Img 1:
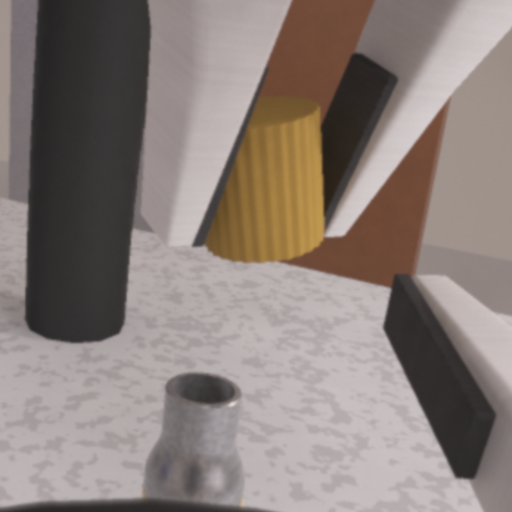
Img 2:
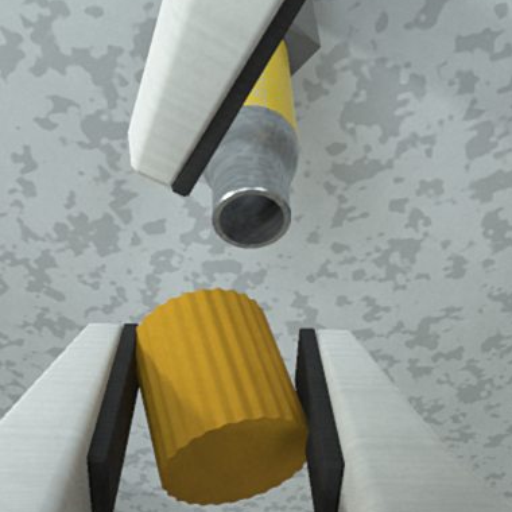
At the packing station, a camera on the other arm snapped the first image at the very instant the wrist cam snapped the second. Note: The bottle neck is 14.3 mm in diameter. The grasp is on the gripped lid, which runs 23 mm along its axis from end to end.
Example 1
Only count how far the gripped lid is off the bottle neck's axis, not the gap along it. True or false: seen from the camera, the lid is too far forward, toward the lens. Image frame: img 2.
True
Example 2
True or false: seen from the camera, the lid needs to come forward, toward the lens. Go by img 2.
False
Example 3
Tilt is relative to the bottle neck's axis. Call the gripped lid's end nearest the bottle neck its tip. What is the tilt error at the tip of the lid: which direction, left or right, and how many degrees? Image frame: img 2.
Left, 14°
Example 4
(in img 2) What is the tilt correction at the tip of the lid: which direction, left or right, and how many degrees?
Right, 14°
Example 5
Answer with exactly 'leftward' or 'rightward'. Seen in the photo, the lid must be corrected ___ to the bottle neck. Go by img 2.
rightward
